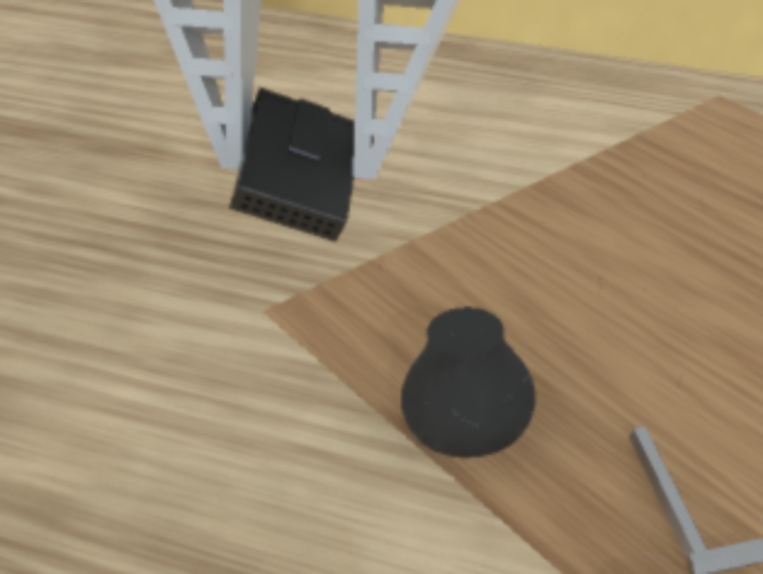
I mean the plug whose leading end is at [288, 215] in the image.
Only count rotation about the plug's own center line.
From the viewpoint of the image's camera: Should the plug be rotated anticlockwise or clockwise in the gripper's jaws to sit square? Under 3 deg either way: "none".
Anticlockwise
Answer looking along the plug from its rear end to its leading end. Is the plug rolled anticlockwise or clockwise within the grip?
Anticlockwise
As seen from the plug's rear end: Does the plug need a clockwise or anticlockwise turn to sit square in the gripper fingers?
Clockwise
